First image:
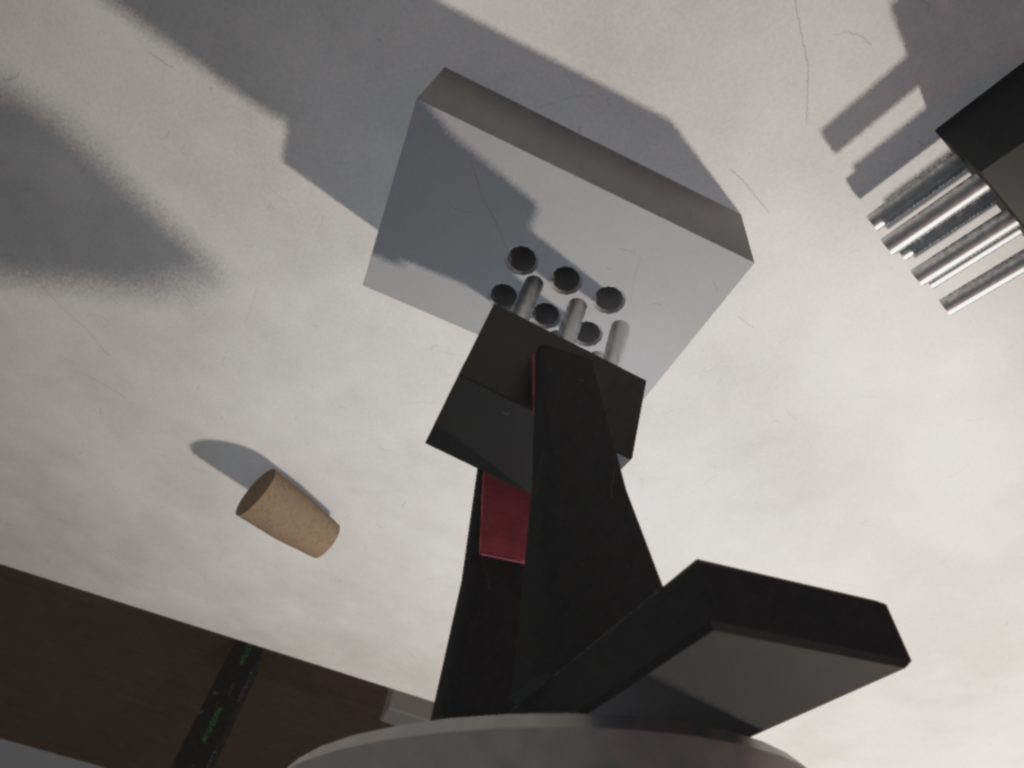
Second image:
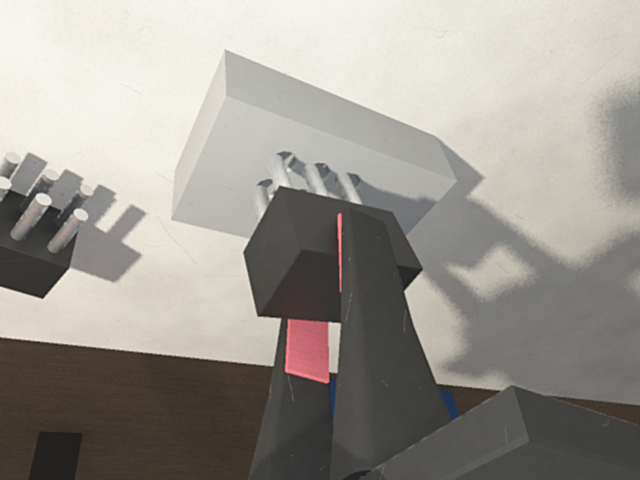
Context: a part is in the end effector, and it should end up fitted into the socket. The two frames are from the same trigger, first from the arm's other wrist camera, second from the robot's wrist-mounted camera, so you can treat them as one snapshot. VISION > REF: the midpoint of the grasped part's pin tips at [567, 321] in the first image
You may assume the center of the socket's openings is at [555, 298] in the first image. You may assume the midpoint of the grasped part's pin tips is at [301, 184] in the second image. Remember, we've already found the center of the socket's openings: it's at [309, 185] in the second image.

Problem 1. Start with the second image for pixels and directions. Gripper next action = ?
Tilt the part's rear end 7.4° left, pivoting on its tip. Shift the part 2.7 mm right and 4.8 mm to the far side. Then slide it straight in.

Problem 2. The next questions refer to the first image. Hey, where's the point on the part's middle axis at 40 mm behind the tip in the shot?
[526, 437]

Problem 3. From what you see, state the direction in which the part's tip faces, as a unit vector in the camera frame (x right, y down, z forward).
[0.27, -0.67, 0.69]

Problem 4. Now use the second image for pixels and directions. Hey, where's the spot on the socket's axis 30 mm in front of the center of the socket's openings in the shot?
[323, 256]

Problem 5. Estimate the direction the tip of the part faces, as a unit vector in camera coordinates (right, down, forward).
[-0.26, -0.71, 0.66]

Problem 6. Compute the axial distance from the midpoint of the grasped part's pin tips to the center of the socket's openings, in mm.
3.9 mm

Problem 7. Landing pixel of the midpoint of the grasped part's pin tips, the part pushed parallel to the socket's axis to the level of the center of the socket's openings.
[299, 176]

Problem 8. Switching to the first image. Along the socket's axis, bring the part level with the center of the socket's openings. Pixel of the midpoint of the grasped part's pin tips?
[568, 313]

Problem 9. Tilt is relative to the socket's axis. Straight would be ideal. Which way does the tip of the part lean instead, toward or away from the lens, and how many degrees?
Toward the lens, 3.6°

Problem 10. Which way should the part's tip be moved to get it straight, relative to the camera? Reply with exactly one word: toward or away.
away
